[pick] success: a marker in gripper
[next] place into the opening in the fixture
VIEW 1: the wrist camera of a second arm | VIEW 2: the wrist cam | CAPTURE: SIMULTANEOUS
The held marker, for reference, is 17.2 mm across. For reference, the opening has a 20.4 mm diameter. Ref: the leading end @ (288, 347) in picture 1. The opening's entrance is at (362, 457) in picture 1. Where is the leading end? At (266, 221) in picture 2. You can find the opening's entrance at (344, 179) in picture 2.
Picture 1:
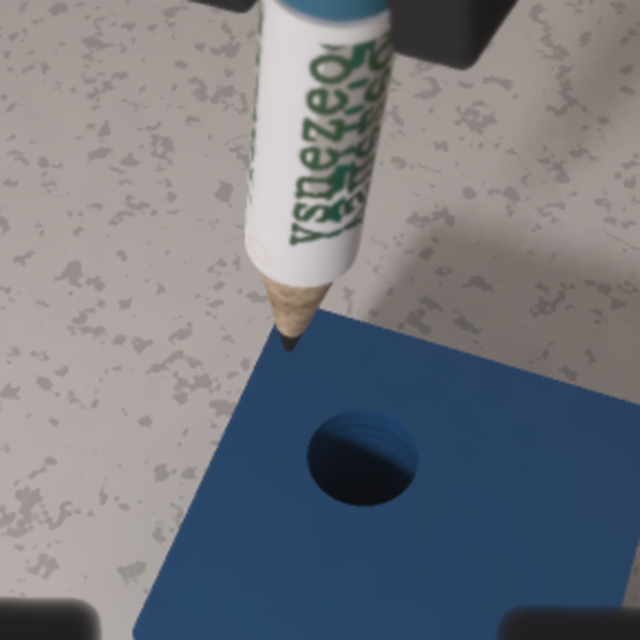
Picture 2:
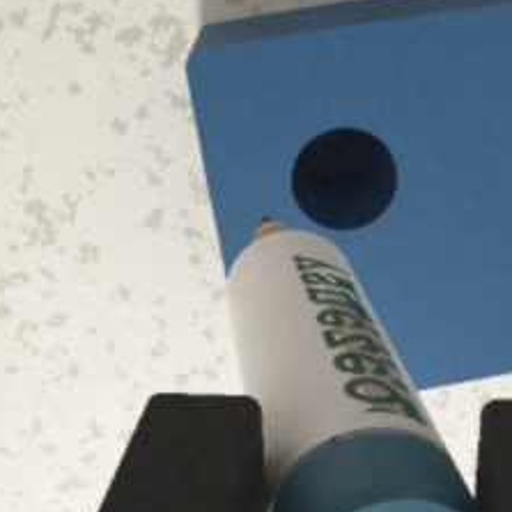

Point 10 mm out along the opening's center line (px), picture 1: (365, 429)
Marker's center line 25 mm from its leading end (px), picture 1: (299, 260)
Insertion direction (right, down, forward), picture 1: [0.01, 0.51, 0.86]
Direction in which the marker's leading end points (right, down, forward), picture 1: [-0.06, 0.47, 0.88]
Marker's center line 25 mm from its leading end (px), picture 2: (285, 277)
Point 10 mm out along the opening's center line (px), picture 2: (350, 194)
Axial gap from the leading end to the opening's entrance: 24 mm
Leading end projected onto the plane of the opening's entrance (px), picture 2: (262, 182)
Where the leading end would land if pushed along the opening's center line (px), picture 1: (288, 422)
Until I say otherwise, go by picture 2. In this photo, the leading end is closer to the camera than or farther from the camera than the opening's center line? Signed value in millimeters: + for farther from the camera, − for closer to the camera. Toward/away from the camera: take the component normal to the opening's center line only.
-3
